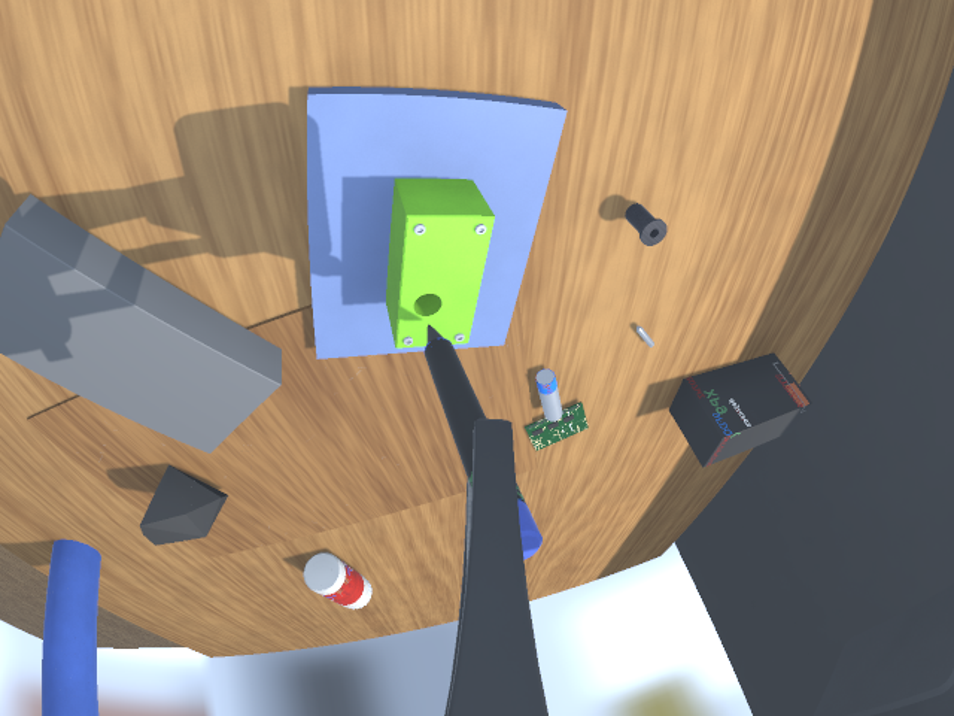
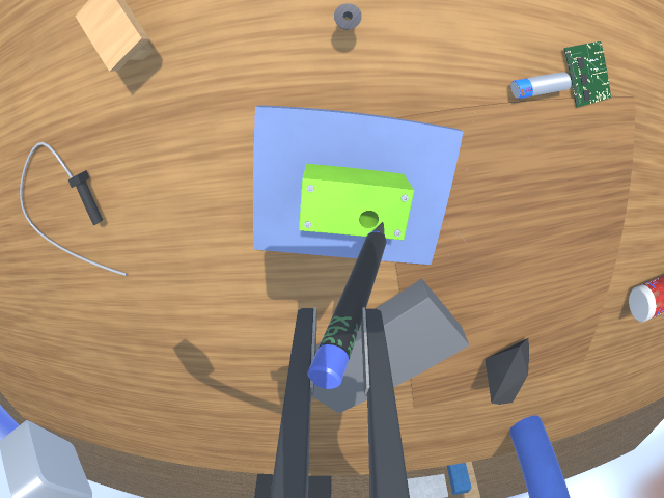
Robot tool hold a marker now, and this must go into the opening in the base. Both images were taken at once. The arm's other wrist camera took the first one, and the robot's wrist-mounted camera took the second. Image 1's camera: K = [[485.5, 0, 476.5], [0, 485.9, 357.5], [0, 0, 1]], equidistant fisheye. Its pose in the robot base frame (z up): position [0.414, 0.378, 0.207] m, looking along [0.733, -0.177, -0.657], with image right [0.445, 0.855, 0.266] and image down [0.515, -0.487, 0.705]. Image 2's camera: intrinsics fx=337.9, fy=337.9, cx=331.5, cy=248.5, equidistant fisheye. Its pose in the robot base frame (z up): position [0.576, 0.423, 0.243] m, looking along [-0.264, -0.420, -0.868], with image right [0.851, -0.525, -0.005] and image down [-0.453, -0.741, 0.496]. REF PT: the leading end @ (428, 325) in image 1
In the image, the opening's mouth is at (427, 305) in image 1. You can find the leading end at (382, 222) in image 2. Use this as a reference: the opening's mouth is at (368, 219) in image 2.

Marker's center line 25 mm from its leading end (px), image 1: (439, 352)
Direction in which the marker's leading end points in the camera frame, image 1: [-0.26, -0.49, 0.83]
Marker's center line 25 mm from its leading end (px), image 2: (375, 241)
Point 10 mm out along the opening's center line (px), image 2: (370, 226)
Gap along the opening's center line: 4.1 mm
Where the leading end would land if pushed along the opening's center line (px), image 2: (381, 220)
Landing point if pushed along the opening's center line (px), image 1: (427, 319)
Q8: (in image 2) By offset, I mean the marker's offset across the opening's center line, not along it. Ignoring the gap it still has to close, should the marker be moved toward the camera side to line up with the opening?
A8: Yes
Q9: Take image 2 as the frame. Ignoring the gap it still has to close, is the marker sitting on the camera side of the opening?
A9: No
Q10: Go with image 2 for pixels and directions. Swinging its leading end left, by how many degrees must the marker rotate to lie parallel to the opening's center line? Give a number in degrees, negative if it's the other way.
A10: 16
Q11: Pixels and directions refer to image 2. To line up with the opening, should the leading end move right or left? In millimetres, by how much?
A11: 8.0 mm left
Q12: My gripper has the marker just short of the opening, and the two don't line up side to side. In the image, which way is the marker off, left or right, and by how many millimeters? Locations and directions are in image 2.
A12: Right, 8.0 mm
